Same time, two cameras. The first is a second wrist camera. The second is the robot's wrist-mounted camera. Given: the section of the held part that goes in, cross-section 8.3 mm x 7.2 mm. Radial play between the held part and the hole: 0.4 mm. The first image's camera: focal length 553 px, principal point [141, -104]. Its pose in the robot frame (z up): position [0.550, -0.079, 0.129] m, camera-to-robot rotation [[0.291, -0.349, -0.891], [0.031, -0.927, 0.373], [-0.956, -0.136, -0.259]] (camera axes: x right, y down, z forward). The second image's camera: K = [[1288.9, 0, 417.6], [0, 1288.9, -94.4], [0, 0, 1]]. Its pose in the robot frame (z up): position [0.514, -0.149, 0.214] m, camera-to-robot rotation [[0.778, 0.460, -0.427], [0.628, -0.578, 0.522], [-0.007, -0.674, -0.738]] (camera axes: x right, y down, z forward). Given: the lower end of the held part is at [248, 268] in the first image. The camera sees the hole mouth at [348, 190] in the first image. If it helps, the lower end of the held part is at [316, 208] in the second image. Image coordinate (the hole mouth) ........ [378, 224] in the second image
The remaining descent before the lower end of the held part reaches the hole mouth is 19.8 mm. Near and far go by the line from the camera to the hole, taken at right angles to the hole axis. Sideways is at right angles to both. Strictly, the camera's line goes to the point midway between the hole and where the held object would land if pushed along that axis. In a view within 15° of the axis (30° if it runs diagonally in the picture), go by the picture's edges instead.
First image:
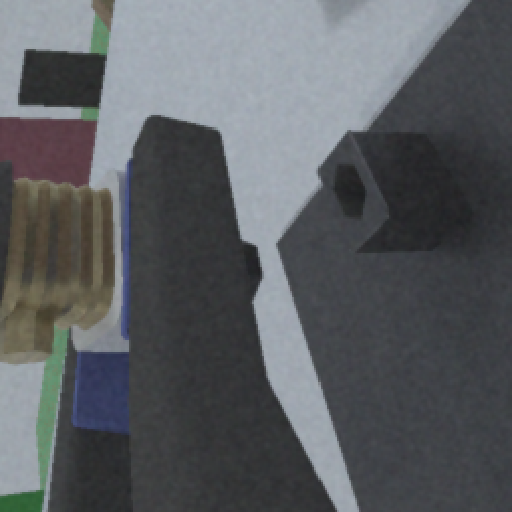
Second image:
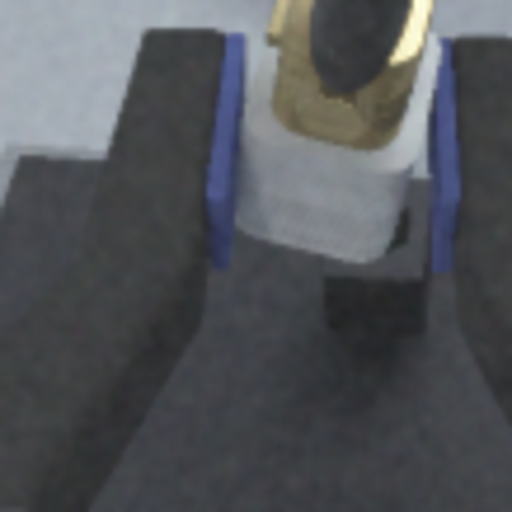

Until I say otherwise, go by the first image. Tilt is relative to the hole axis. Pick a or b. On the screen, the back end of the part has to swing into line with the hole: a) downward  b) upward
a

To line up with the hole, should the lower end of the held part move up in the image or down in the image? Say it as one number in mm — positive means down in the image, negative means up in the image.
-10.7

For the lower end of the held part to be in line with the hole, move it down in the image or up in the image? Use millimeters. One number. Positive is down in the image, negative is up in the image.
-10.7

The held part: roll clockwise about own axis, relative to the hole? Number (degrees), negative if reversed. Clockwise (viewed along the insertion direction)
5.8

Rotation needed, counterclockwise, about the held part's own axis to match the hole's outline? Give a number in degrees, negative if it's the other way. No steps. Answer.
5.8

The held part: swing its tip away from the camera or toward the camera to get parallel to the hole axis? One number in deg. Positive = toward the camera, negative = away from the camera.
8.7

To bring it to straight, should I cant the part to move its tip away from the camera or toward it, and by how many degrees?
Tip toward the camera, 8.7°
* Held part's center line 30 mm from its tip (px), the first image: [65, 253]
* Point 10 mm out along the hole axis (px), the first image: [297, 190]
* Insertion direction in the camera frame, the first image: [0.96, 0.14, 0.26]
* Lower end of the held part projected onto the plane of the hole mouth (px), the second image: [326, 287]
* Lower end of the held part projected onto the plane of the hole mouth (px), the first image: [357, 264]

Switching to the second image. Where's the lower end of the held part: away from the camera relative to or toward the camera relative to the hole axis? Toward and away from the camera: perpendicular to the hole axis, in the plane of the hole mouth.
Toward
